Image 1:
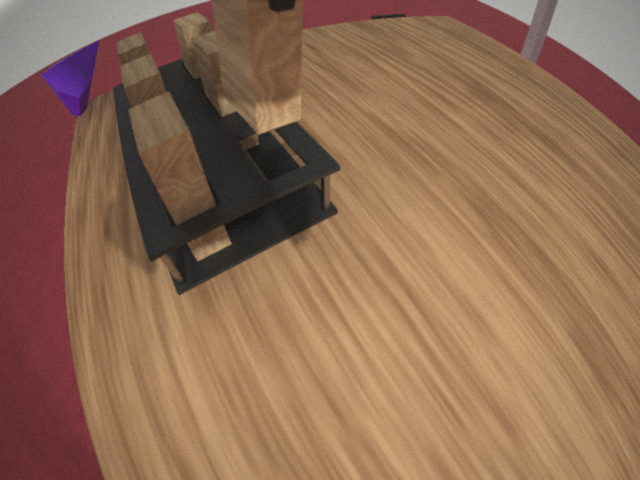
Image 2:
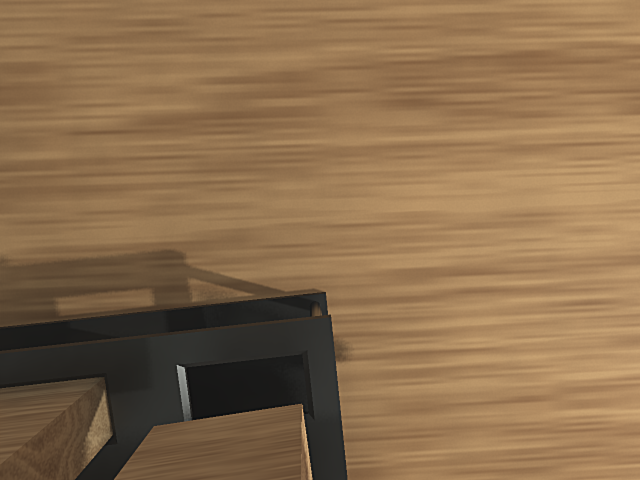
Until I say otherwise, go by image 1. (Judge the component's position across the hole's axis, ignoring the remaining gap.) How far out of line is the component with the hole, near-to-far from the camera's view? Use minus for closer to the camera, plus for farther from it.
-1.6 mm
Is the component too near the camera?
Yes
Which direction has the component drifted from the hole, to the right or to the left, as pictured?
It has drifted to the left.
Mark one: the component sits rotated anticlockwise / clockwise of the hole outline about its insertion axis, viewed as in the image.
anticlockwise
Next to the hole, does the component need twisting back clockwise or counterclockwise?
clockwise
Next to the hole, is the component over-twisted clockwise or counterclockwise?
counterclockwise
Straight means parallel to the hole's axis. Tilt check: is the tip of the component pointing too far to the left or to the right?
left
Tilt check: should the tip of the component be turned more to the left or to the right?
right
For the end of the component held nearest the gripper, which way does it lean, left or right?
right
